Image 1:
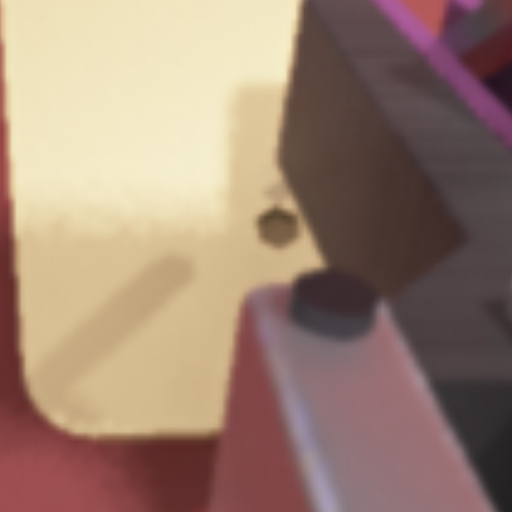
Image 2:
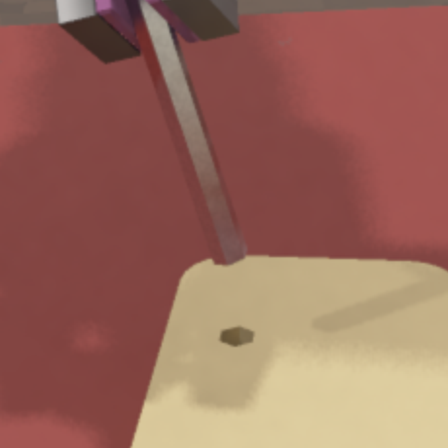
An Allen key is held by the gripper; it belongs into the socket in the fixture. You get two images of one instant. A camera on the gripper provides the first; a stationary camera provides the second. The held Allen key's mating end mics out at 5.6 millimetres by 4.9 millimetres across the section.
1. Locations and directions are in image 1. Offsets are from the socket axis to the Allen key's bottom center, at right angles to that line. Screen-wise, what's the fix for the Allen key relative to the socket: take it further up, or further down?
Take it further down on the screen.
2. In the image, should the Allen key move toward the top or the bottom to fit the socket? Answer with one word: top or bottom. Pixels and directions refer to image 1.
bottom
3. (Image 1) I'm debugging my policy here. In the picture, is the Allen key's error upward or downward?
Upward
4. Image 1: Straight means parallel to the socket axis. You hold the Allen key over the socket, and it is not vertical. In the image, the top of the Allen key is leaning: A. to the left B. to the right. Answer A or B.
B
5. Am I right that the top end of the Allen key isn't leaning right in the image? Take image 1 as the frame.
No
